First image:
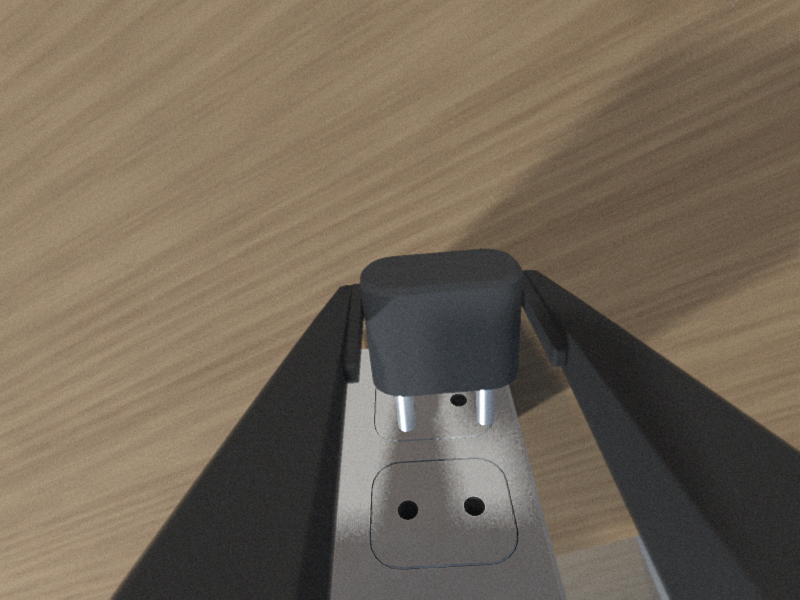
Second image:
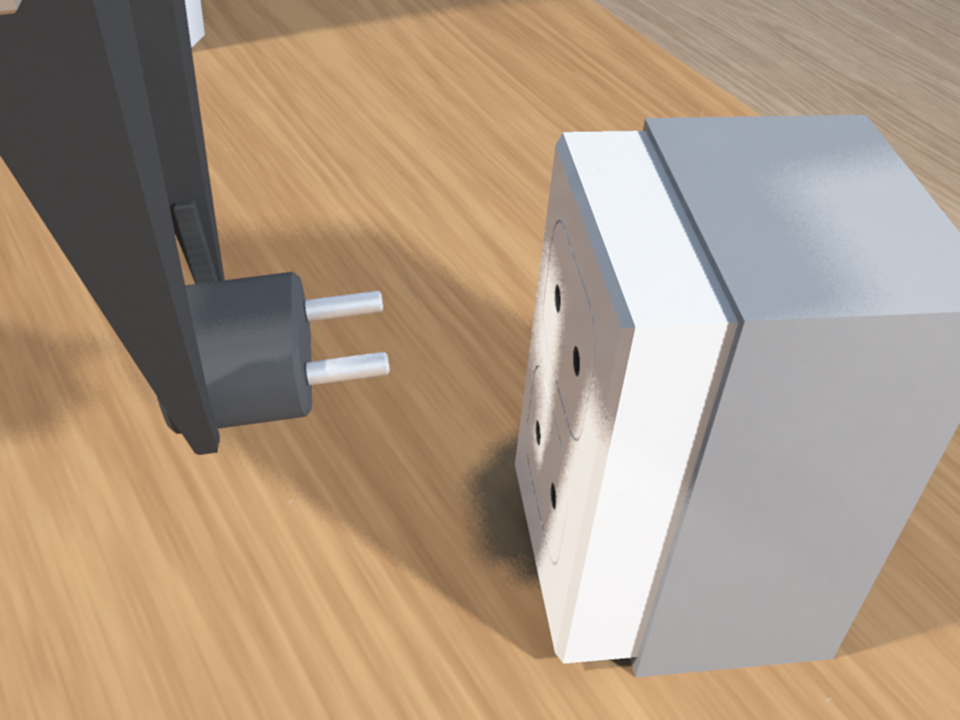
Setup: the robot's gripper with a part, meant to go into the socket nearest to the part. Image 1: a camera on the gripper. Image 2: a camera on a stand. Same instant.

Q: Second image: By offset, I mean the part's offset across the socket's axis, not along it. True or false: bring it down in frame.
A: True
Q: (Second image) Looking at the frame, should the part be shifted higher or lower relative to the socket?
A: Lower
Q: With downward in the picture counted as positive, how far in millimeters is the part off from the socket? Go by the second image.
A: -1.1 mm
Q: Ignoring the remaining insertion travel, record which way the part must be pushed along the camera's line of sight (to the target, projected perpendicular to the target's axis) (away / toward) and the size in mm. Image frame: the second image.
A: Toward, 2.3 mm
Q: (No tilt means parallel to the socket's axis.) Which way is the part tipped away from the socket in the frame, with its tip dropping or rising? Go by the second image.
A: rising
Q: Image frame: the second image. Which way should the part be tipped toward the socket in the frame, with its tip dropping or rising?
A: dropping
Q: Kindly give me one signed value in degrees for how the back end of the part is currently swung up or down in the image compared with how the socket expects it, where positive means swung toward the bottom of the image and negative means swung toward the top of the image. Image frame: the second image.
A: +5°
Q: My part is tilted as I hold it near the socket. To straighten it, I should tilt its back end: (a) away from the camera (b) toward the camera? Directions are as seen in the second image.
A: b
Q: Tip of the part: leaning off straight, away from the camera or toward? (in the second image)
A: Toward
